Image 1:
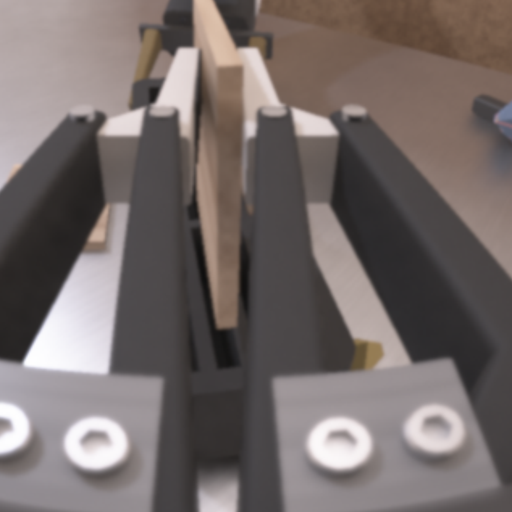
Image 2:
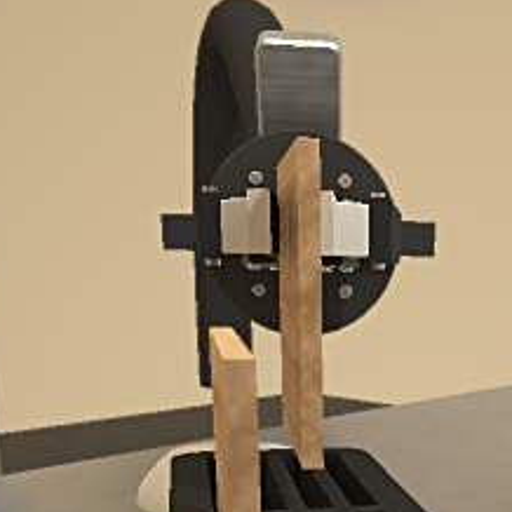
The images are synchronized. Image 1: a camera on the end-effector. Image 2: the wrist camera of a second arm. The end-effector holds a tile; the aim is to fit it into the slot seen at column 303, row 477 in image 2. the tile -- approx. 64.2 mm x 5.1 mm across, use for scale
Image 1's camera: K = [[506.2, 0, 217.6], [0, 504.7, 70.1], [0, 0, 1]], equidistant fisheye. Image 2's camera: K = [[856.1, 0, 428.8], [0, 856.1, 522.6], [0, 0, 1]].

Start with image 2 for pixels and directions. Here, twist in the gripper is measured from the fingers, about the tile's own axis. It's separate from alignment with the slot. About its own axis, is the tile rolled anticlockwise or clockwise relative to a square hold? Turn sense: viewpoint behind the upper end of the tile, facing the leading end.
anticlockwise
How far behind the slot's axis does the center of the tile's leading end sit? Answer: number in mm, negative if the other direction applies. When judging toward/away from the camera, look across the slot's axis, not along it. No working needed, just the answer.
-5.1
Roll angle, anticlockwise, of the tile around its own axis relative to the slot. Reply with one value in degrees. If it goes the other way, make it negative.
-2.1
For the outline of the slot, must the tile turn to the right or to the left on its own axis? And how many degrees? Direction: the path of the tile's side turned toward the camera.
2.1° right
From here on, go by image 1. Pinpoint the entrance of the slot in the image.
(212, 287)
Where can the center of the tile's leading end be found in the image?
(214, 252)
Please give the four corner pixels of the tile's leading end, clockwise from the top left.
(197, 196), (211, 196), (236, 327), (217, 328)
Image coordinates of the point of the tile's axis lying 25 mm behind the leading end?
(213, 189)
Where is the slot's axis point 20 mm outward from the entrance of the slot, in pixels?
(212, 241)
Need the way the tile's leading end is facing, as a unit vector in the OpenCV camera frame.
[0.00, 0.94, 0.35]
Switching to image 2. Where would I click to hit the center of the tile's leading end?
(300, 443)
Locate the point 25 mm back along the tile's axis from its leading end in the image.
(299, 353)
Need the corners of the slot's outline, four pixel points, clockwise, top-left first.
(279, 453), (300, 453), (334, 506), (307, 508)
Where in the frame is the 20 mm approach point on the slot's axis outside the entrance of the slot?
(302, 408)
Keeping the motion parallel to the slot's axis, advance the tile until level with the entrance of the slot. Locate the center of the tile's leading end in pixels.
(301, 481)
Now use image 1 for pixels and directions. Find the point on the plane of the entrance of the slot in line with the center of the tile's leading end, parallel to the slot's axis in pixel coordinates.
(214, 277)
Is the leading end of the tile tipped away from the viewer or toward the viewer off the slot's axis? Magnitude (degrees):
0.0°
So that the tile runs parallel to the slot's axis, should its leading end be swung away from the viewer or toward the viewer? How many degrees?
0.0°
